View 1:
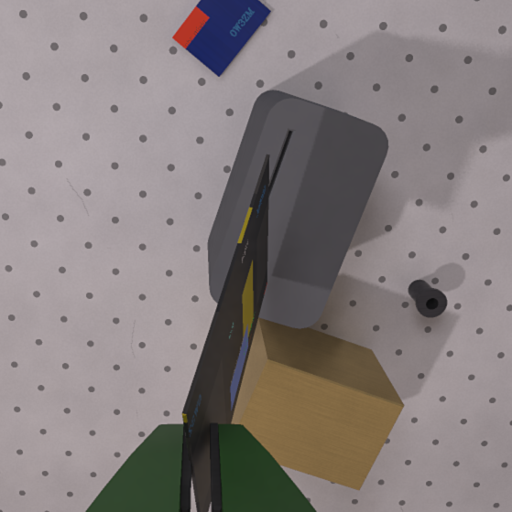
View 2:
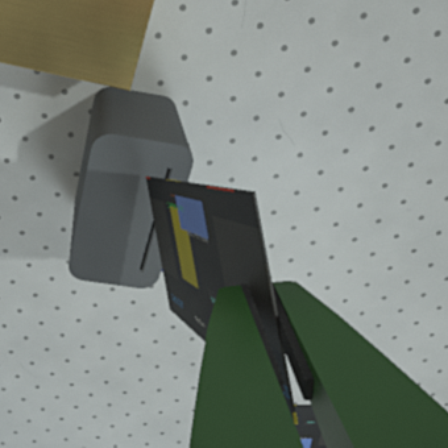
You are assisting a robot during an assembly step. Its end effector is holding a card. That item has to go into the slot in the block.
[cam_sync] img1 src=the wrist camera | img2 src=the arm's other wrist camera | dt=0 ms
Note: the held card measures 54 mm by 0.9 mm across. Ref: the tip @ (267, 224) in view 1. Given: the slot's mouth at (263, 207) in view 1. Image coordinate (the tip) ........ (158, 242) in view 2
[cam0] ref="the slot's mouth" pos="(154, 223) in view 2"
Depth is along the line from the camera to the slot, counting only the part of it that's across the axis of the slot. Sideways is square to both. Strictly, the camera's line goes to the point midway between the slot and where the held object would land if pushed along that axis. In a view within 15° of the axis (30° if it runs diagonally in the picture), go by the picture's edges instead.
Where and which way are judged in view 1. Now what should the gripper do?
Tilt the card's tail end 24.4 degrees to the right and 19.4 degrees nearer to the camera, pivoting on its tip. Roll it 17.8 degrees clockwise, as seen from its tail end. Shift the card 1 mm to the right and 1 mm nearer to the camera. Then guide it straight in.

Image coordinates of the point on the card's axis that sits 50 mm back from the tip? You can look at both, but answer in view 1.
(231, 350)

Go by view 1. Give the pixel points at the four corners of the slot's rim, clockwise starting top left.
(288, 133), (292, 134), (240, 277), (237, 276)

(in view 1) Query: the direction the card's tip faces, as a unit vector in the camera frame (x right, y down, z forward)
[0.26, -0.66, 0.70]

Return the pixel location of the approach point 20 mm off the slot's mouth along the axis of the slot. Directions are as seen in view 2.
(158, 253)

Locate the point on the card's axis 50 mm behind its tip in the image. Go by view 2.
(210, 271)

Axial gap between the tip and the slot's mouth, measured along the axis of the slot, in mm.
15 mm

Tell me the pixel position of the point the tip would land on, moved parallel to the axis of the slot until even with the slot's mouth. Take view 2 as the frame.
(154, 219)

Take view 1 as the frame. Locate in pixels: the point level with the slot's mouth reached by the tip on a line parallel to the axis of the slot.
(262, 212)
